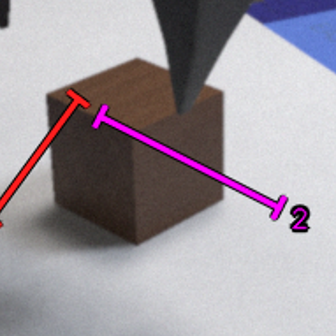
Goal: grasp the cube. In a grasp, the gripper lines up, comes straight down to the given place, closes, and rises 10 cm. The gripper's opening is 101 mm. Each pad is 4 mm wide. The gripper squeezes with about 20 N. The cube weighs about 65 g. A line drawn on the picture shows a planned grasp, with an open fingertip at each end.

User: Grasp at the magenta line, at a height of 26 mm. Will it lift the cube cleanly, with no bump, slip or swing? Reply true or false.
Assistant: true
